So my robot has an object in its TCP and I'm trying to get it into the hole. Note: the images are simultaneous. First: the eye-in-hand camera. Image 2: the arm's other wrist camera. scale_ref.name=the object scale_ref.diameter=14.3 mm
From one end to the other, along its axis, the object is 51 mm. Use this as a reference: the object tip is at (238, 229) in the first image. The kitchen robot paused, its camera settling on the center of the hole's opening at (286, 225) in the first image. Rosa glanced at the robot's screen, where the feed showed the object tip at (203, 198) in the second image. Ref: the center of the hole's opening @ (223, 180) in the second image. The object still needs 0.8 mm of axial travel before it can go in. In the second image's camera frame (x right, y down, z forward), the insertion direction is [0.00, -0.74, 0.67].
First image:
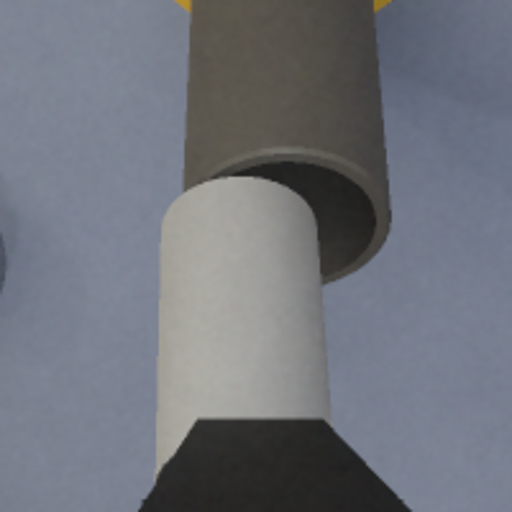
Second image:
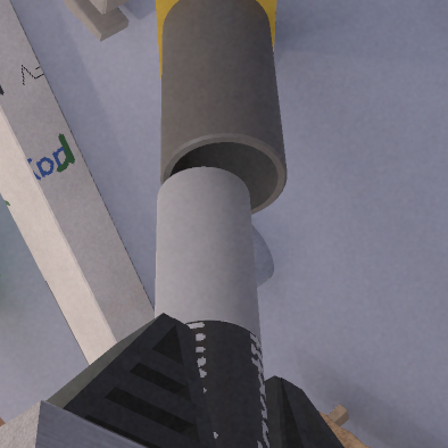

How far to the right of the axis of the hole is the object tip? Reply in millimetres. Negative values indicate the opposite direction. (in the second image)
-3
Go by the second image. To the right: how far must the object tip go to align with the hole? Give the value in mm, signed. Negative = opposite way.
3
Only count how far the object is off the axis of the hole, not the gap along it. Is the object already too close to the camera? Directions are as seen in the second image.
No
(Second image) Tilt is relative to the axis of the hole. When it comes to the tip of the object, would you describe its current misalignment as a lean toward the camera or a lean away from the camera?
Away
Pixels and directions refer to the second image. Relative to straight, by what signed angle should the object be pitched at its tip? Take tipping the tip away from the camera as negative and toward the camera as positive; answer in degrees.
+2°
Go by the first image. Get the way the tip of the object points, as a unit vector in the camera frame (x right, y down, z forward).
[0.00, -0.72, 0.70]
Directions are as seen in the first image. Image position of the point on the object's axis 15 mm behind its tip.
(242, 356)
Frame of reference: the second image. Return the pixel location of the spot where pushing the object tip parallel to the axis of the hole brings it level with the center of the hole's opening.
(203, 194)
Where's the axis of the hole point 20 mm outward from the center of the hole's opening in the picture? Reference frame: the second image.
(229, 287)
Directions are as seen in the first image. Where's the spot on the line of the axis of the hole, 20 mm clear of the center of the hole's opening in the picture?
(289, 401)
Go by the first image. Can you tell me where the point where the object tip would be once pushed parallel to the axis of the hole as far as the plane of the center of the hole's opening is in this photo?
(238, 223)
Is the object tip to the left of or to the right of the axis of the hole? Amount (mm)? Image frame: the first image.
4 mm left
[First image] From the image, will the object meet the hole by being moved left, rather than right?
No
